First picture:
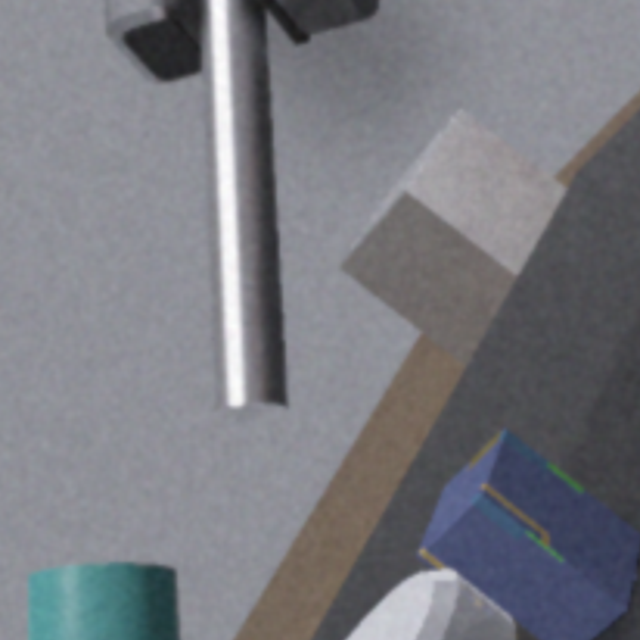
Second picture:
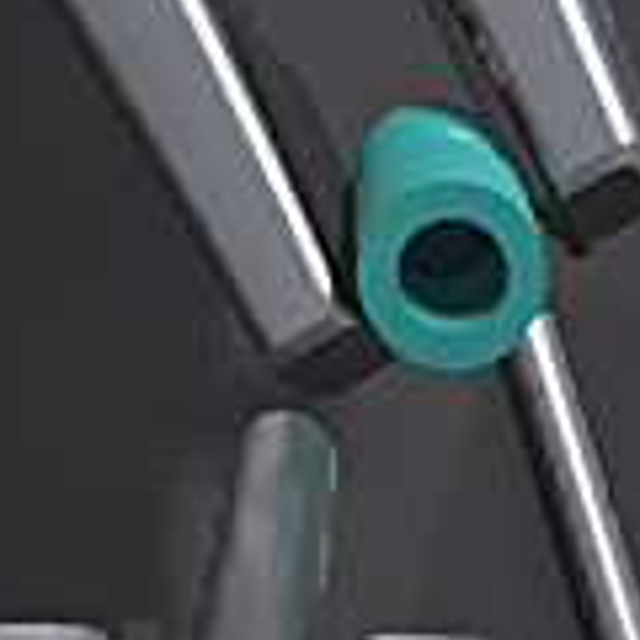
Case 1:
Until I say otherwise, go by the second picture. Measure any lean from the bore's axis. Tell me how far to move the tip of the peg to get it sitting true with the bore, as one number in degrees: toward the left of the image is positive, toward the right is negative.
3°

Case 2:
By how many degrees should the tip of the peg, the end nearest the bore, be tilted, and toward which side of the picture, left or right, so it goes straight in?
3° to the left

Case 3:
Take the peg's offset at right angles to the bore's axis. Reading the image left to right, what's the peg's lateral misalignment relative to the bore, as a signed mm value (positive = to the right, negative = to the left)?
-10 mm

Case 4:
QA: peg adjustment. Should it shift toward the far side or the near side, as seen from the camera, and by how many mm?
Near side, 6 mm
